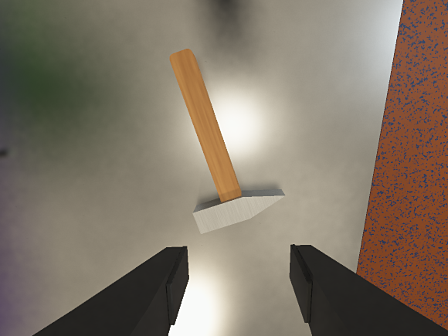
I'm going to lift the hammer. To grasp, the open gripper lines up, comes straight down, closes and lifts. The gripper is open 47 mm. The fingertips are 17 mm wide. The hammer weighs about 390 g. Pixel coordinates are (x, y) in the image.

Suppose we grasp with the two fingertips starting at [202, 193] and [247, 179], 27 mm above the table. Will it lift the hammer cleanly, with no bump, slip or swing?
No
